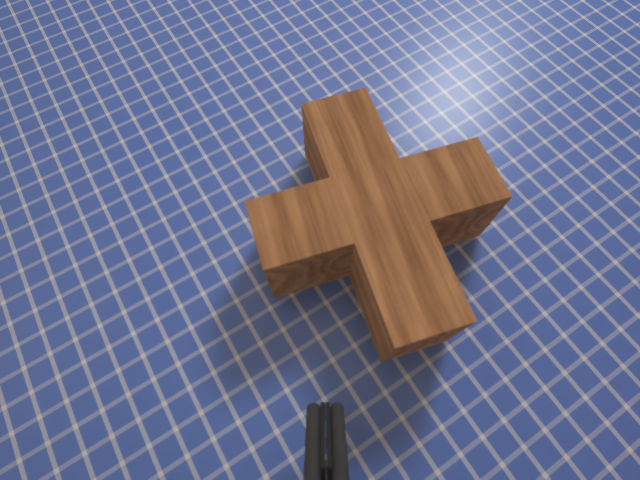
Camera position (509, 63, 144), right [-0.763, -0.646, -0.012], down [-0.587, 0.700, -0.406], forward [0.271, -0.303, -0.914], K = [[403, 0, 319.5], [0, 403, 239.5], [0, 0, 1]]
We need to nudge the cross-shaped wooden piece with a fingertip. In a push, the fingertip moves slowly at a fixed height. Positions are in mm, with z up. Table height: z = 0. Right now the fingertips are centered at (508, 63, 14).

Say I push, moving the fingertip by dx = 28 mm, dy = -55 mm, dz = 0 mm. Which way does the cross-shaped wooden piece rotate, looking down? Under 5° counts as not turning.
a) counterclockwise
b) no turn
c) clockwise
b
